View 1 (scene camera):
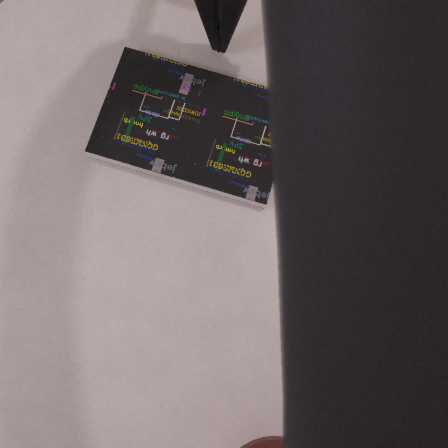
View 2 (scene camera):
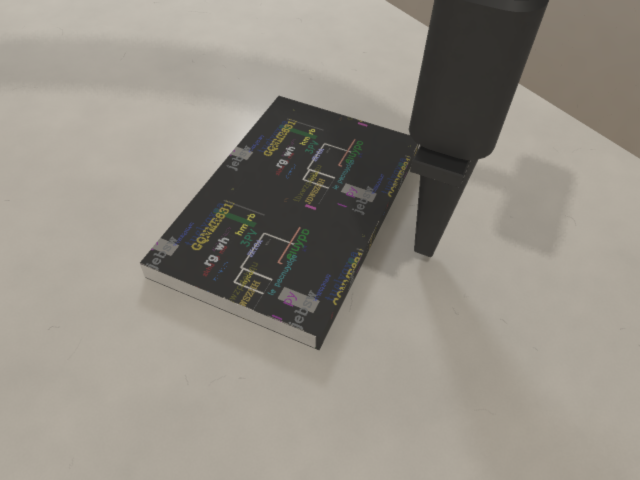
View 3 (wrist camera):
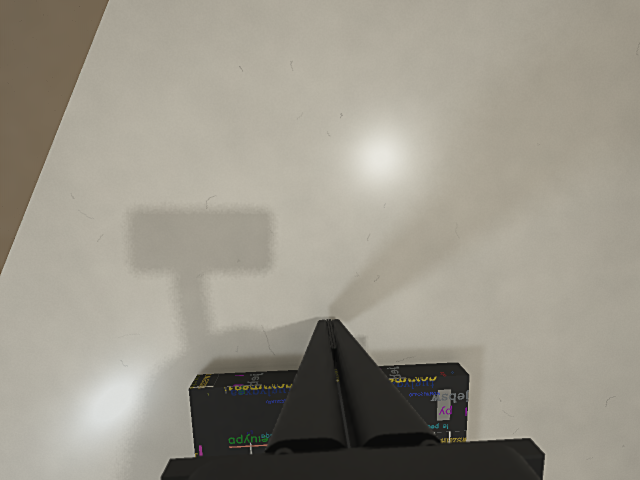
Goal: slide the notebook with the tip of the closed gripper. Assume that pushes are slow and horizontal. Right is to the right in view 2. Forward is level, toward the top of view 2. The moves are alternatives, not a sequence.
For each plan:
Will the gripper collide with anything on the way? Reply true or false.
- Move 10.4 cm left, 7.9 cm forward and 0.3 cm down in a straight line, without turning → true
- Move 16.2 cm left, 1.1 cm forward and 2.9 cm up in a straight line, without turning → true
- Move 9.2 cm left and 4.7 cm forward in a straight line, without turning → true
